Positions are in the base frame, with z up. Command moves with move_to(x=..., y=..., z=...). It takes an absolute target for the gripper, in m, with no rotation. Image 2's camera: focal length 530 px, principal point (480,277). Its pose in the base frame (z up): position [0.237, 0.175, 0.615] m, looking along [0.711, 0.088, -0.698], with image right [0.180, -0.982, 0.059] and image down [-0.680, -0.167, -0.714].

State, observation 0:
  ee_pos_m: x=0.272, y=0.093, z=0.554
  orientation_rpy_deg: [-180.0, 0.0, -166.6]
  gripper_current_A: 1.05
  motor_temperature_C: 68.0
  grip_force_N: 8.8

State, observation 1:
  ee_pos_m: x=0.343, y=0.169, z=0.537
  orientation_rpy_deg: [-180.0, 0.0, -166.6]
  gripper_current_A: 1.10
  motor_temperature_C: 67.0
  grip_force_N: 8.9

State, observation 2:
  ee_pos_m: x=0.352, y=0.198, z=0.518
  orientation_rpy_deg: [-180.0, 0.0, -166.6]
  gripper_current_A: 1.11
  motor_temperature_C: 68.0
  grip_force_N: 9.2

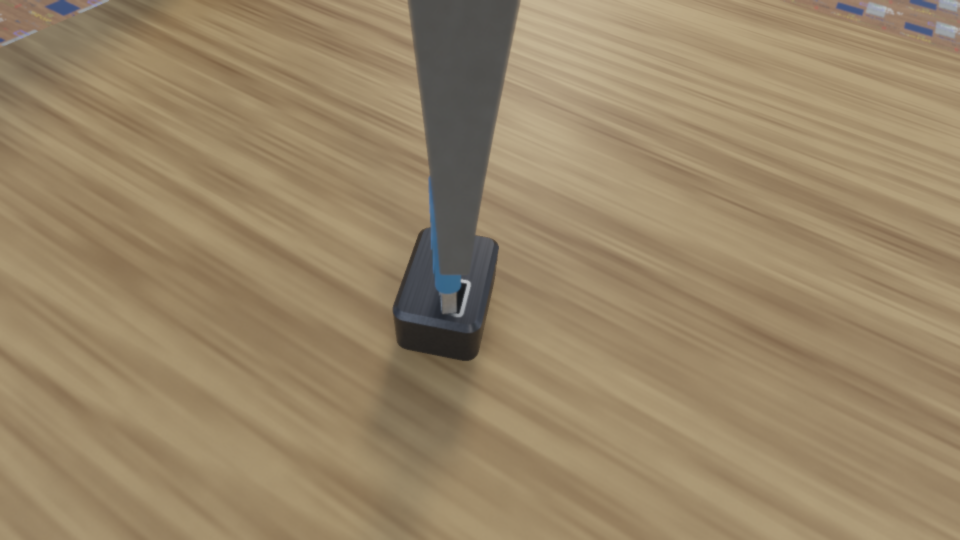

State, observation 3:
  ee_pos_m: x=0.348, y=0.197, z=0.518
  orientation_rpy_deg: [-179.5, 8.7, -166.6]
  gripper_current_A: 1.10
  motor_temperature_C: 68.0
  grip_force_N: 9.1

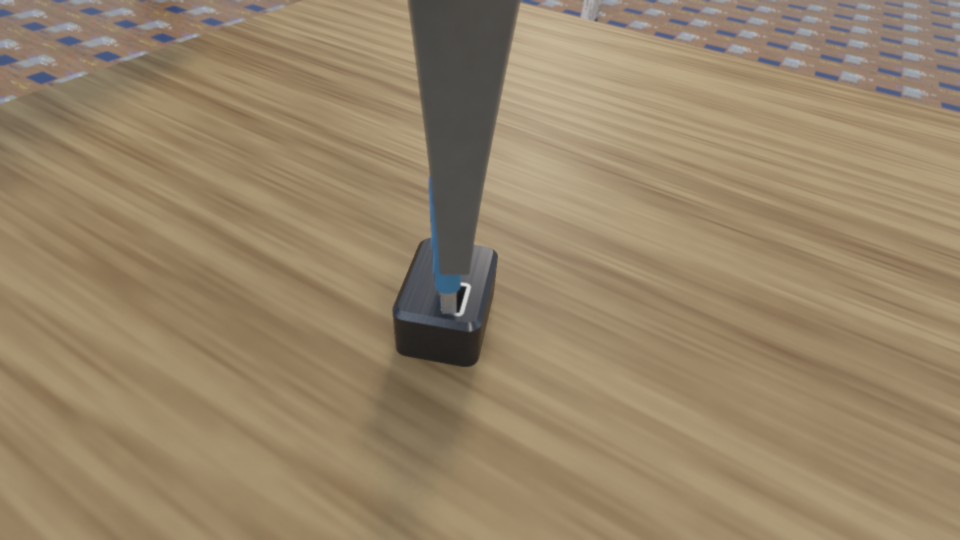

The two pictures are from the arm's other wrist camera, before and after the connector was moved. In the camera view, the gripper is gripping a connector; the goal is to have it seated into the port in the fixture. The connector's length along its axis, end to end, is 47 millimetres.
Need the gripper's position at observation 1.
x=0.343, y=0.169, z=0.537
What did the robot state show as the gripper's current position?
x=0.348, y=0.197, z=0.518
